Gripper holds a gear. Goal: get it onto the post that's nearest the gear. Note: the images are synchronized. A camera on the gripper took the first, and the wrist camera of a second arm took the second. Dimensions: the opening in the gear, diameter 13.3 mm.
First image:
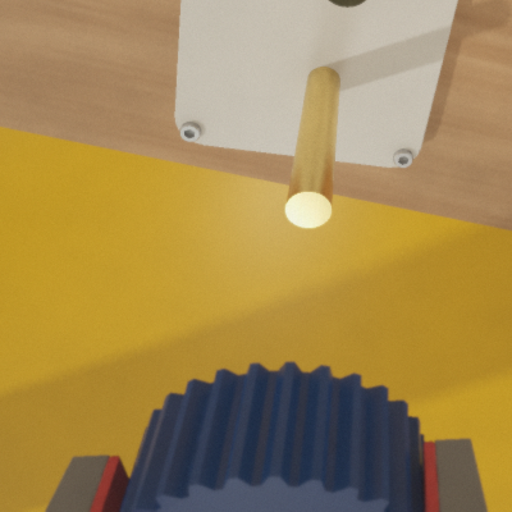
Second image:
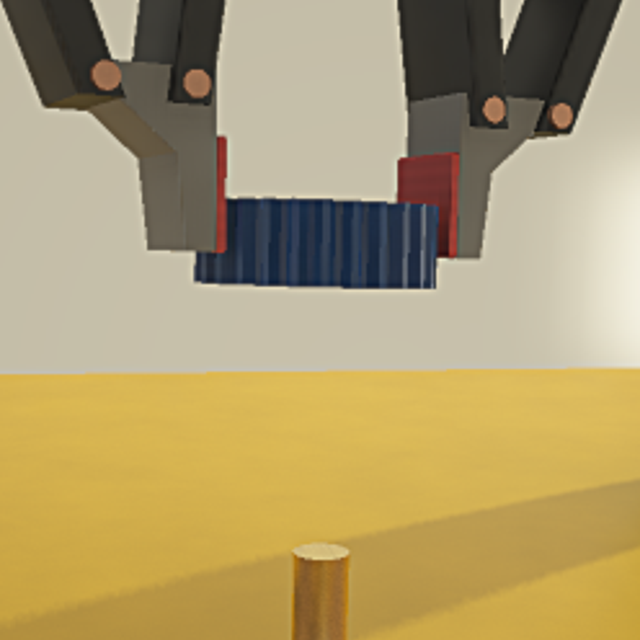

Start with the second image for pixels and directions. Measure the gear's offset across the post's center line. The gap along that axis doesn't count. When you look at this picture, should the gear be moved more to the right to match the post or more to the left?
right
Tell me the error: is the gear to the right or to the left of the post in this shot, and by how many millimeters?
To the left, 2.3 millimeters
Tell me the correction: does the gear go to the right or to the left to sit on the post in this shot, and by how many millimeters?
To the right, 2.3 millimeters
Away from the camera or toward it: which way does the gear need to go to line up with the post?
toward
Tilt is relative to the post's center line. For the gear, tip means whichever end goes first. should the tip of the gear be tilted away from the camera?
yes
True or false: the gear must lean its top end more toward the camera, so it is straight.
True
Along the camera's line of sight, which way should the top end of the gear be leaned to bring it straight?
Toward the camera
